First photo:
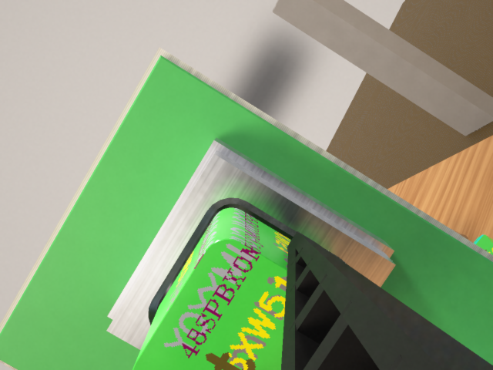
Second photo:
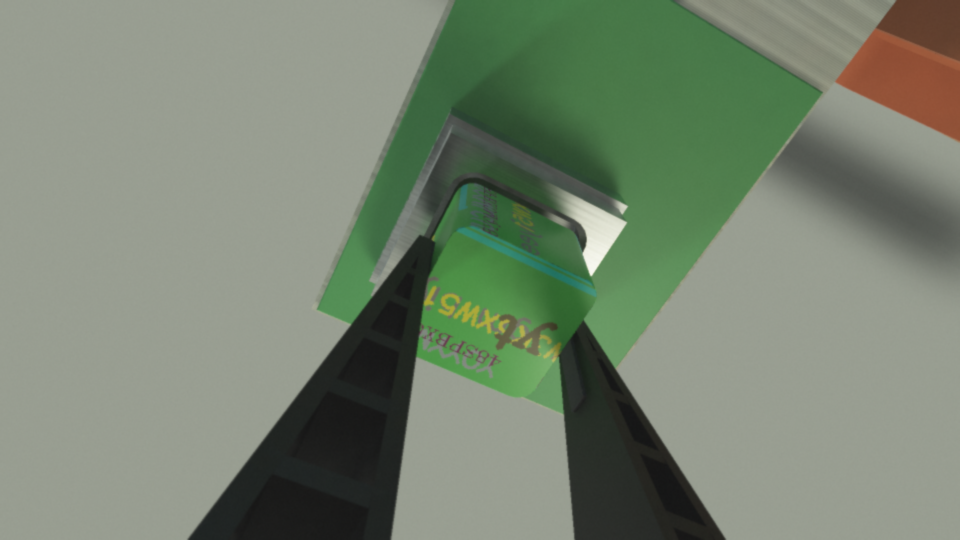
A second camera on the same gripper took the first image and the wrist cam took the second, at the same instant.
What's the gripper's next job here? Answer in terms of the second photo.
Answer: It's lined up and straight, so guide it straight in.
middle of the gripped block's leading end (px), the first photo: x=249, y=298
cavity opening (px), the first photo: x=249, y=298
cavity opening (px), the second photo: x=494, y=260
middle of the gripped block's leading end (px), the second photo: x=493, y=262
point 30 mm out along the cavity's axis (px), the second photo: x=495, y=311
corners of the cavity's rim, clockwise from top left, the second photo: x=464, y=172, x=587, y=233, x=521, y=337, x=405, y=285
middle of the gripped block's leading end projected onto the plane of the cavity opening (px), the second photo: x=493, y=260
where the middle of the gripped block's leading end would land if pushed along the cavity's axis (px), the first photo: x=249, y=297
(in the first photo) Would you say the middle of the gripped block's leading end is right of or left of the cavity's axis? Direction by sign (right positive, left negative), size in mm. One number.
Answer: -0.1
